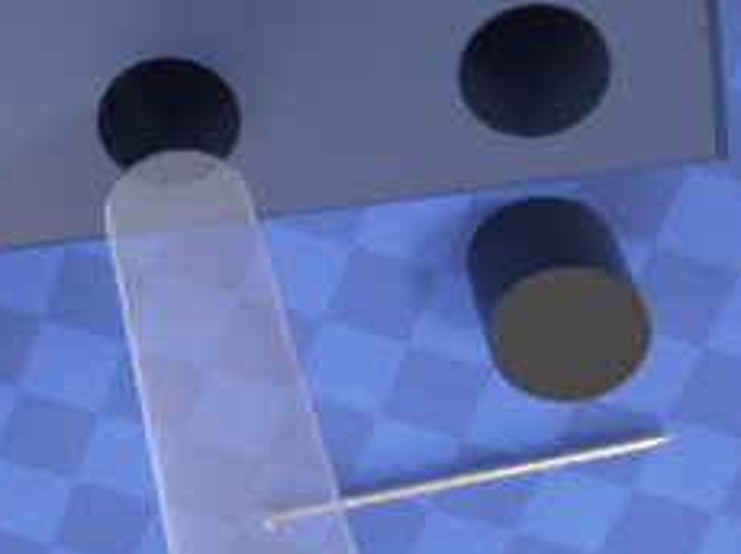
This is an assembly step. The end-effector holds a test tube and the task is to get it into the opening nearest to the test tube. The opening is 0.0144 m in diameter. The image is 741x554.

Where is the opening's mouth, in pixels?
(168, 121)
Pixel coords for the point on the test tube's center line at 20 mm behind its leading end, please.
(209, 341)
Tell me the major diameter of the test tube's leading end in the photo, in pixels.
130
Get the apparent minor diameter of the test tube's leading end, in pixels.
102
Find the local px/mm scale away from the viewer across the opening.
8.9
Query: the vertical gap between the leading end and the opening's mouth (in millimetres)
10.7
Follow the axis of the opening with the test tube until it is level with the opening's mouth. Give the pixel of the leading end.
(174, 153)
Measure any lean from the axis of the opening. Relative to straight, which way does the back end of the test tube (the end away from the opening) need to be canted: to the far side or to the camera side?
Camera side
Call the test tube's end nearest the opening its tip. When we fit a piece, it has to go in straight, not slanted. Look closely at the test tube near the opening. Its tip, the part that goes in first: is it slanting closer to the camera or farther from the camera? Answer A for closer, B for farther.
A
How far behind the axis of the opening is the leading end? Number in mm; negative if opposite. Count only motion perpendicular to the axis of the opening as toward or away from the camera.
3.6
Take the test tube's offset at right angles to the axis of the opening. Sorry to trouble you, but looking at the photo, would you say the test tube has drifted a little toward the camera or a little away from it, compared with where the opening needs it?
away
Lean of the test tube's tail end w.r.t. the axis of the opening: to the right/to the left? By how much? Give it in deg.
7° right
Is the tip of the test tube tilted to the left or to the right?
The tip is tilted to the left.
